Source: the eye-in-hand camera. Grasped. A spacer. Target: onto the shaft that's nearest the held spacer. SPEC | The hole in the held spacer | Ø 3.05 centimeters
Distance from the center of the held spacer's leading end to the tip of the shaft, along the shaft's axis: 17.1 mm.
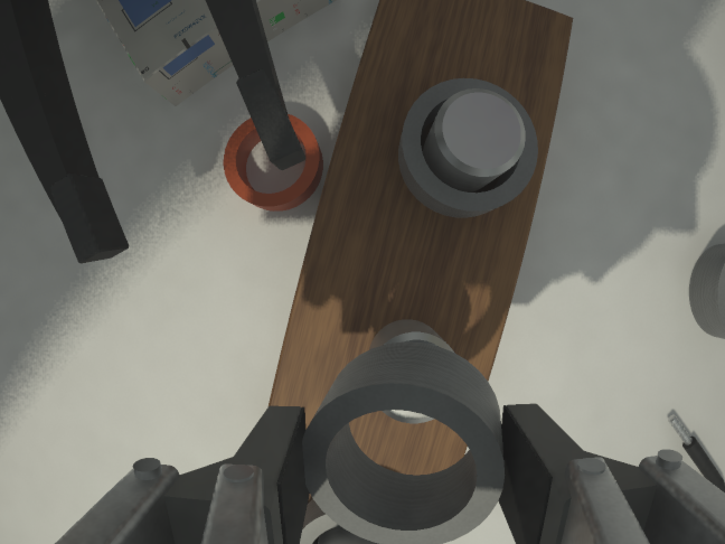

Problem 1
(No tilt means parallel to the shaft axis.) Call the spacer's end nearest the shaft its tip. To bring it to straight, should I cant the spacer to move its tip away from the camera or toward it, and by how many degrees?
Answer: Tip away from the camera, 9°
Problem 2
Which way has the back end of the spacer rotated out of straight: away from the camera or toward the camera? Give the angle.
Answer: Away from the camera, 9°
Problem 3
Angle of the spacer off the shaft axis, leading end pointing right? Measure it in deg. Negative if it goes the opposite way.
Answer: 15
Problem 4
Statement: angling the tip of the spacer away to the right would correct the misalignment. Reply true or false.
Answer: false
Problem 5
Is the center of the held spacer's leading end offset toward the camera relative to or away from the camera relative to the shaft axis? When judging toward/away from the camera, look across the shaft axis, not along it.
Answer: Away
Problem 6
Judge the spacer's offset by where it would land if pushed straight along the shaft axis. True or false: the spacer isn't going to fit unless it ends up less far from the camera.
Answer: True
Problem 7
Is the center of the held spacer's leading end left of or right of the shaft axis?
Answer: Left
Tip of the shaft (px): (415, 380)
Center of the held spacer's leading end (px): (412, 423)
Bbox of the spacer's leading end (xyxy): [326, 341, 500, 491]
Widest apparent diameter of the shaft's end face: 82 px
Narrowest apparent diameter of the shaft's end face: 78 px
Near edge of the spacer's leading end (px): (382, 345)
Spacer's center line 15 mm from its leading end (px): (403, 460)
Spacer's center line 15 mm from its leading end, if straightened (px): (417, 446)
